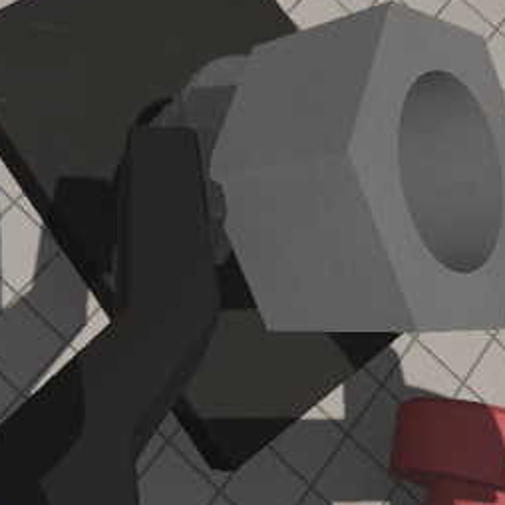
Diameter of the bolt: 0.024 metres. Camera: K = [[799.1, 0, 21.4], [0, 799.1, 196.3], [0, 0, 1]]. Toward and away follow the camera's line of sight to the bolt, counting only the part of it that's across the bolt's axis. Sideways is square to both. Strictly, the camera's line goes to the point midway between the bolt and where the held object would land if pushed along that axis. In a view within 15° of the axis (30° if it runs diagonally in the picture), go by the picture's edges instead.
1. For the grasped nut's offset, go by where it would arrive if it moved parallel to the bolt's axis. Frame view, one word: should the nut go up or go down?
up

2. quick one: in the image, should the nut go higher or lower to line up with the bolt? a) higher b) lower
a

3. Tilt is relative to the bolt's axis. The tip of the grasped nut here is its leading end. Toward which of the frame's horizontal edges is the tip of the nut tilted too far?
Toward the top edge

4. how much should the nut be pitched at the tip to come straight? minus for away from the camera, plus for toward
-16°

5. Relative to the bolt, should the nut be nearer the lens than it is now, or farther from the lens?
Farther

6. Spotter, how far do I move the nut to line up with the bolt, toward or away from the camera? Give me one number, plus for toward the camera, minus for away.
-13 mm
